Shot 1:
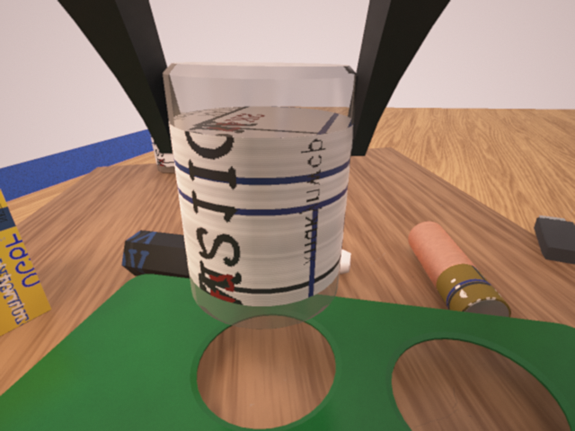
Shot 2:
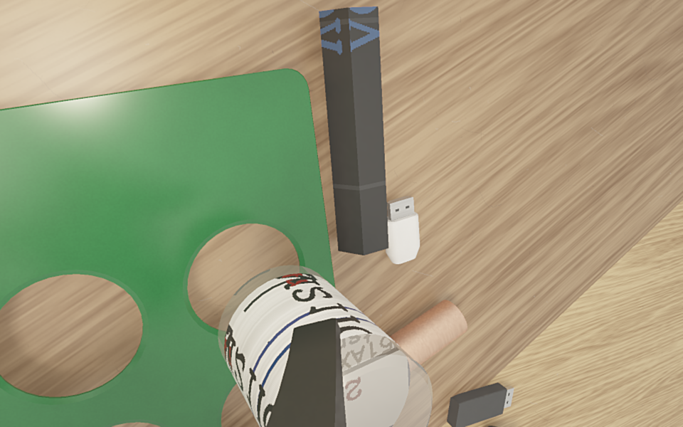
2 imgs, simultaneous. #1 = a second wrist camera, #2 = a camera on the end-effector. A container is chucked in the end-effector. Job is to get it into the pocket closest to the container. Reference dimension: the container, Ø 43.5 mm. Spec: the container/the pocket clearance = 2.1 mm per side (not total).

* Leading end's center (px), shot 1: (265, 282)
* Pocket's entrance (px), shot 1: (266, 358)
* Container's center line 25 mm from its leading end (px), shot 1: (264, 206)
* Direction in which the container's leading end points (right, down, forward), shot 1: [-0.01, 0.90, 0.43]
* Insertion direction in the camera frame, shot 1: [0.04, 0.91, 0.42]
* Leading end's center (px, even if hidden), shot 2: (277, 319)
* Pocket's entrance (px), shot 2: (247, 280)
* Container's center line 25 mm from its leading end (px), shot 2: (307, 358)
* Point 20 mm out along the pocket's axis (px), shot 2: (264, 299)
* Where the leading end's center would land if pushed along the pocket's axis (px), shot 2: (248, 285)
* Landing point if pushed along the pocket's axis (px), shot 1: (272, 360)
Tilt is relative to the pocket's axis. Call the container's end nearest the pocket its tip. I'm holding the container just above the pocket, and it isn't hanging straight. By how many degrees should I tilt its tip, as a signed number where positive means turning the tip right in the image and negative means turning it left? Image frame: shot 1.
3°
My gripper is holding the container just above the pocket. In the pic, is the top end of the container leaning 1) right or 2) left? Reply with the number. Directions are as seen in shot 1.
1
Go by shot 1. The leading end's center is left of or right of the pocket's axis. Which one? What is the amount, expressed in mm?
Right, 2.0 mm
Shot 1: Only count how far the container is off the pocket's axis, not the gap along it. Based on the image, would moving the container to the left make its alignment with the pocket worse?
No
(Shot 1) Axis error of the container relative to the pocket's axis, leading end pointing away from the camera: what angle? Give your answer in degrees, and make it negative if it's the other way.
+1
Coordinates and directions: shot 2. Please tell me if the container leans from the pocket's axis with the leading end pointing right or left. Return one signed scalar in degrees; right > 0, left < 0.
-1
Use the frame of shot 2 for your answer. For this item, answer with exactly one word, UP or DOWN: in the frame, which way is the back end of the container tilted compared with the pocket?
DOWN
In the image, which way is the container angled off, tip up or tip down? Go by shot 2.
Tip up
